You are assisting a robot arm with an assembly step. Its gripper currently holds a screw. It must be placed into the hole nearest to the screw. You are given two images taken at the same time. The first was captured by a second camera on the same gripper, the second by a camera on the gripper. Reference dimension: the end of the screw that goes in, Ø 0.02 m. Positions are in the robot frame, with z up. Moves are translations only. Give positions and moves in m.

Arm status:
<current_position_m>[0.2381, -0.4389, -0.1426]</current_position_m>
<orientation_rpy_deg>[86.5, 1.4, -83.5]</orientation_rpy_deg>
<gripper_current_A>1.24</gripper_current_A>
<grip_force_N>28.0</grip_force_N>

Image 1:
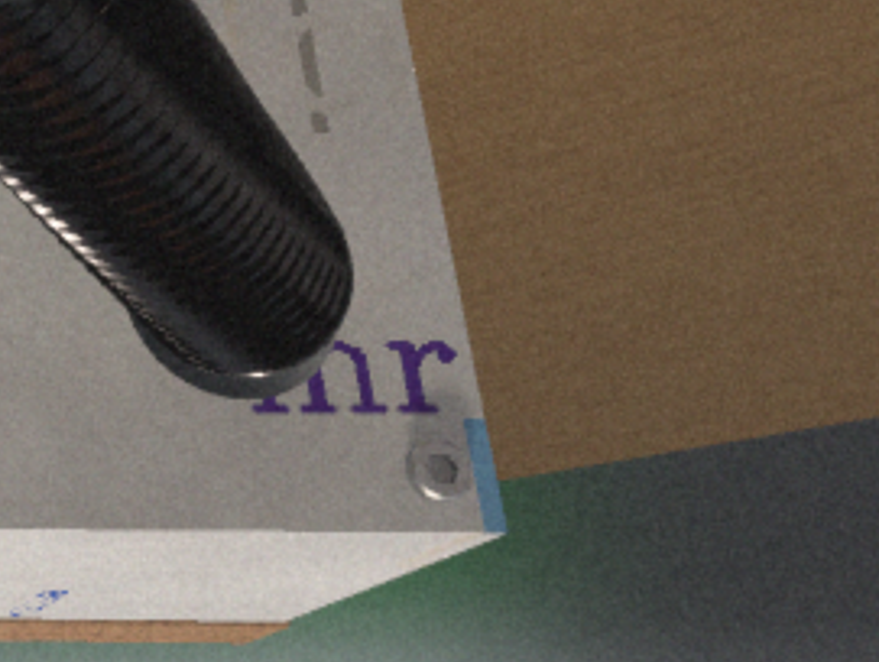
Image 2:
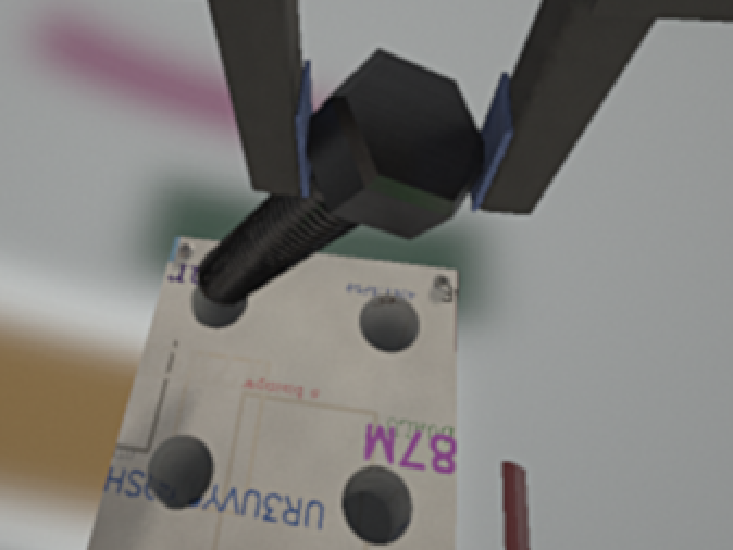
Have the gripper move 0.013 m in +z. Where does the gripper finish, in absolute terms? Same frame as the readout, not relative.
[0.2381, -0.4389, -0.1296]
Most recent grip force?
28.0 N
